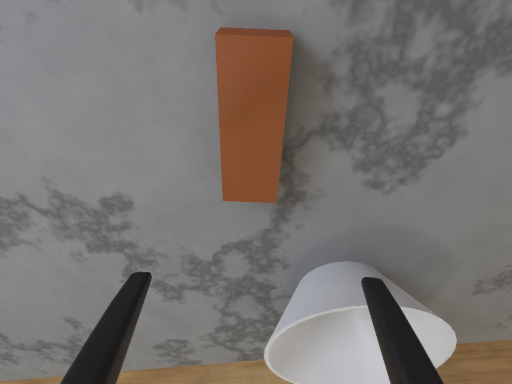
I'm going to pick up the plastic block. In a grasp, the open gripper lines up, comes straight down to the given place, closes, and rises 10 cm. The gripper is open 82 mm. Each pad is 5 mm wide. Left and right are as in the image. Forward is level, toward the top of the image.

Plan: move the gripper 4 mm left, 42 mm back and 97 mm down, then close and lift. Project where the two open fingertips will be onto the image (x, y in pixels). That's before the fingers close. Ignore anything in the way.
(198, 201) and (308, 203)

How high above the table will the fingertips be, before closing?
14 mm

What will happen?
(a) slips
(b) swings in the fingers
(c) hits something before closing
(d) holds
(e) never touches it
e

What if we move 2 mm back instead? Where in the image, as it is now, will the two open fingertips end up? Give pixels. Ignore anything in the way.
(152, 278) and (360, 283)

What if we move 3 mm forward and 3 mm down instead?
(152, 265) and (361, 270)

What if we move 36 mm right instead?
(243, 276) and (455, 281)

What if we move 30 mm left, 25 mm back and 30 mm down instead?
(123, 255) and (278, 259)

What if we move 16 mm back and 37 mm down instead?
(179, 234) and (335, 238)

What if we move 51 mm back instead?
(173, 338) and (338, 342)

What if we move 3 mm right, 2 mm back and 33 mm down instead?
(180, 221) and (349, 225)
